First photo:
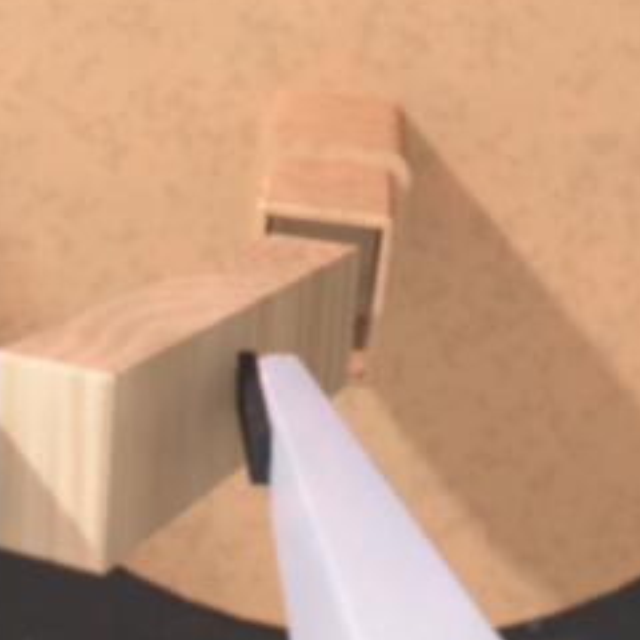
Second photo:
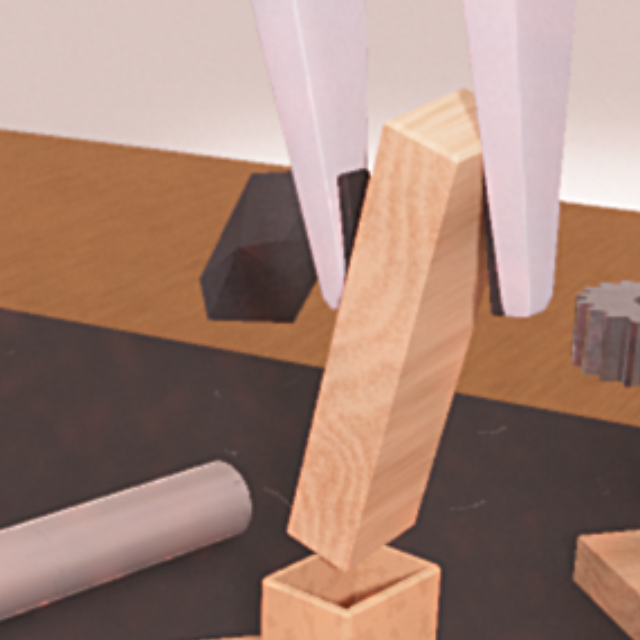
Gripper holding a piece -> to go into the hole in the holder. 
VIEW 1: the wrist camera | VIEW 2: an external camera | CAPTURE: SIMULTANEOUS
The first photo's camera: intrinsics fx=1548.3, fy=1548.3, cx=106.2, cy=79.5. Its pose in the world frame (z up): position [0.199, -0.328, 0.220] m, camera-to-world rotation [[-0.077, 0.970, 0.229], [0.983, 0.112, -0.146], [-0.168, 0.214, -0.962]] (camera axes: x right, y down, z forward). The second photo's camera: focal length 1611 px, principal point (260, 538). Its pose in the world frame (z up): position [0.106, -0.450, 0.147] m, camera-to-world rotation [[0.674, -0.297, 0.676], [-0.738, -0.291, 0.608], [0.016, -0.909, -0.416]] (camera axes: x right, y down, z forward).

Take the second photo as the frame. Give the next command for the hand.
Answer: Tilt the piece's back end 10 degrees to the left and 16 degrees away from the viewer, pivoting on its tip. Turn it 3 degrees clockwise, as seen from its back end. Move the piece 1 mm away from the viewer. Then slide it straight in.

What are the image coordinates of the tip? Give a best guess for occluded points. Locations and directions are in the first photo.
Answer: (311, 307)

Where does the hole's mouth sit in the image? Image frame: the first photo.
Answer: (316, 297)

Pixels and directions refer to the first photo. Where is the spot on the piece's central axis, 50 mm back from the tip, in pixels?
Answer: (106, 427)

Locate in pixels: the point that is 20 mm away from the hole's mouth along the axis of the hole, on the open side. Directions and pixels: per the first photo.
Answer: (308, 366)

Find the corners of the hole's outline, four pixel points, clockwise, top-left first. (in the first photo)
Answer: (267, 213), (383, 228), (365, 379), (251, 363)

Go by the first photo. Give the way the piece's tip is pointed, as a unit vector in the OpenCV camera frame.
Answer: [0.45, -0.06, 0.89]

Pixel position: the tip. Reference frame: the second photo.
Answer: (350, 530)

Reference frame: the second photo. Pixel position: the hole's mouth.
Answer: (352, 572)

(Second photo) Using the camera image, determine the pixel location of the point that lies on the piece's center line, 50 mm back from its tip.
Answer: (439, 201)

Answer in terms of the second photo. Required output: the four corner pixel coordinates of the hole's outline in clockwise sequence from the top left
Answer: (272, 578), (357, 538), (431, 566), (346, 609)

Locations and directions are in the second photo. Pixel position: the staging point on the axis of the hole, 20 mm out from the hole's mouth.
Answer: (358, 434)

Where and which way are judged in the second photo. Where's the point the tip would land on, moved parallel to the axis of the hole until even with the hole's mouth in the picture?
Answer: (348, 576)

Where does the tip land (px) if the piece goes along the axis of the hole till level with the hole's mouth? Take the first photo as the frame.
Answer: (314, 286)
